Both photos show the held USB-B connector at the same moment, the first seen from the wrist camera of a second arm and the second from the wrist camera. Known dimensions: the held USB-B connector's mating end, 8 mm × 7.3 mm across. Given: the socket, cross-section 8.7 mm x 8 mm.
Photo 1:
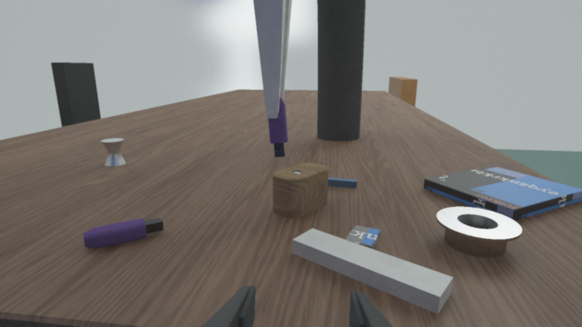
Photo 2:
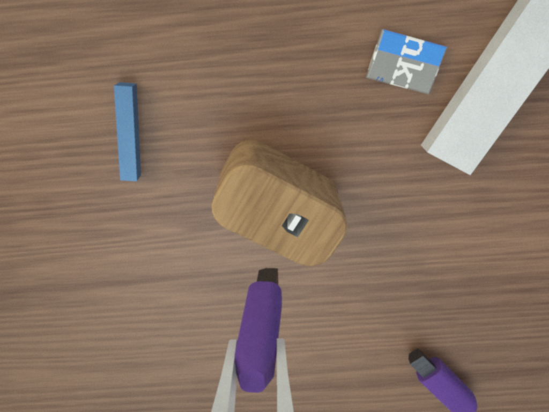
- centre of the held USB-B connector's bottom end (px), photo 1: (280, 156)
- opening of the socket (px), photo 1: (297, 171)
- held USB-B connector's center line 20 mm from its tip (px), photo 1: (278, 133)
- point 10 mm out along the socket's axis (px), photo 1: (297, 160)
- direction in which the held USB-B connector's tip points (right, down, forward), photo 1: [0.08, 0.98, 0.16]
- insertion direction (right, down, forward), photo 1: [0.00, 0.96, 0.26]
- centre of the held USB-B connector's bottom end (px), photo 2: (268, 275)
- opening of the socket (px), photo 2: (294, 224)
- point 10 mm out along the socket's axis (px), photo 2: (295, 236)
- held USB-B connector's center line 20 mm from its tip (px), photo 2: (262, 312)
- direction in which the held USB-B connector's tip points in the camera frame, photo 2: [0.09, -0.50, 0.86]
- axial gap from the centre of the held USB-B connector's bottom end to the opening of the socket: 10 mm
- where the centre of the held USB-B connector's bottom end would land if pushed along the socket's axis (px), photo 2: (268, 262)
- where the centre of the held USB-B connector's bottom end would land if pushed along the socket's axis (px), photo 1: (280, 167)
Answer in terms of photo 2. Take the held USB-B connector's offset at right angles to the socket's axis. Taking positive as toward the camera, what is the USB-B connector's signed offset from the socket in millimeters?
-17 mm
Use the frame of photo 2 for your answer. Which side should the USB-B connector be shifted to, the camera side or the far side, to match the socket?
The camera side, 17 mm.
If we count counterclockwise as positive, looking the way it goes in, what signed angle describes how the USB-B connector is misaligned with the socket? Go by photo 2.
31°
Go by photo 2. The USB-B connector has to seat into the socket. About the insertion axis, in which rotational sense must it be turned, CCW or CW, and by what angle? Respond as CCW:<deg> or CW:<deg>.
CW:31
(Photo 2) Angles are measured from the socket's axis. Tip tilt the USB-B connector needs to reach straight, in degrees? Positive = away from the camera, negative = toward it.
+6°
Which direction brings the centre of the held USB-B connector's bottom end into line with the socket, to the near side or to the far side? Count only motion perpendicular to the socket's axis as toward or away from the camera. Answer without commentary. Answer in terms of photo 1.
near side
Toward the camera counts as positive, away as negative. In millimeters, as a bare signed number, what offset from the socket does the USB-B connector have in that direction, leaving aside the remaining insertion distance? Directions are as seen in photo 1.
-13
